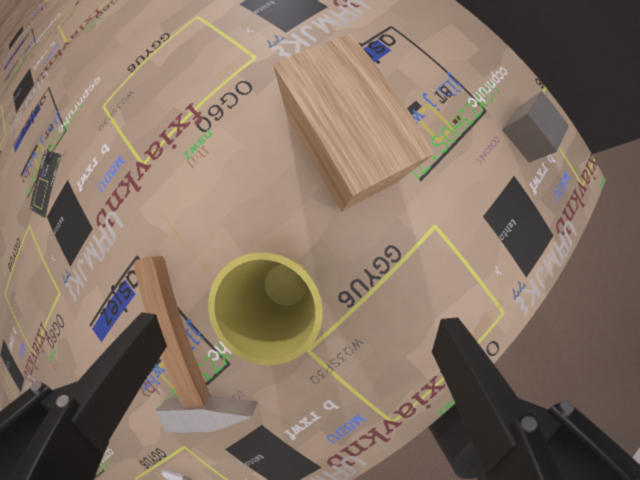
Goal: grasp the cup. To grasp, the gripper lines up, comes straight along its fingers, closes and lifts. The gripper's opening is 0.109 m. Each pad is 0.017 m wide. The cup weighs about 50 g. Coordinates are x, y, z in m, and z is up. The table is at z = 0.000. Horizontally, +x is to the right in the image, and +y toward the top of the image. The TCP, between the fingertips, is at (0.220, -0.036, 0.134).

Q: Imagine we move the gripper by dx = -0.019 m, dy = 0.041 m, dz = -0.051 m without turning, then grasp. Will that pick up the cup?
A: No.

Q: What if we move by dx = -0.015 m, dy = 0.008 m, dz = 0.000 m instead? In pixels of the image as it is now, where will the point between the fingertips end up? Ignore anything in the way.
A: (252, 318)

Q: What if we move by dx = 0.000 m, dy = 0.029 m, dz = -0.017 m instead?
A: (295, 260)

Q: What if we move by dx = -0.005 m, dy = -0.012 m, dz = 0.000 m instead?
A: (279, 369)

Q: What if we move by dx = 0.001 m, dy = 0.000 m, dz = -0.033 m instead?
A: (301, 318)

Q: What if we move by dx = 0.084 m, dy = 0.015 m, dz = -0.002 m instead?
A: (497, 294)

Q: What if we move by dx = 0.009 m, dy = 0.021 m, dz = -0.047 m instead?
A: (318, 271)

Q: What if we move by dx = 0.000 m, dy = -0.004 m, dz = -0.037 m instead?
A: (300, 323)

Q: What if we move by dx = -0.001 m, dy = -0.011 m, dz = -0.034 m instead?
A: (298, 339)
